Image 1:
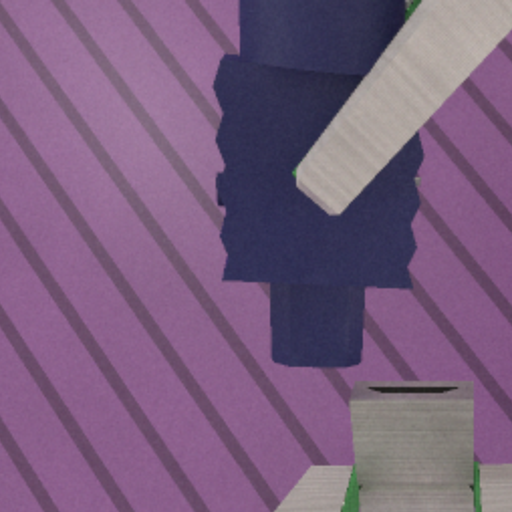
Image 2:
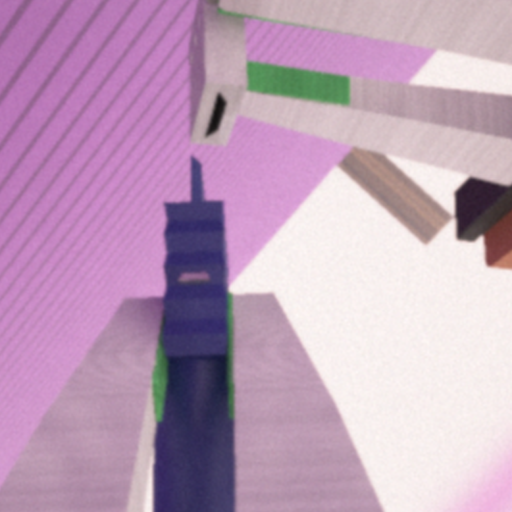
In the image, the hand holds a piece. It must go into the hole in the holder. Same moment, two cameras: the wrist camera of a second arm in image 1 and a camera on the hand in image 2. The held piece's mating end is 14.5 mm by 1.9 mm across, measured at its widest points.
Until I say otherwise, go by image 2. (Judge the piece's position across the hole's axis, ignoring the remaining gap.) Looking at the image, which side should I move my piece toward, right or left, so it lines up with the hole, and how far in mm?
Right, 3.7 mm

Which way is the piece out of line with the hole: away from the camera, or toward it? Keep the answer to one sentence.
It is out of line away from the camera.

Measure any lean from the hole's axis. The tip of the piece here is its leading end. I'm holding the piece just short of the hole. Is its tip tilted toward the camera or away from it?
Away from the camera.

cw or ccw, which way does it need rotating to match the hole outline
cw

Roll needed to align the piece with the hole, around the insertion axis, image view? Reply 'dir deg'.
cw 12

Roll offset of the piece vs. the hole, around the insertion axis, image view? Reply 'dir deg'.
ccw 12
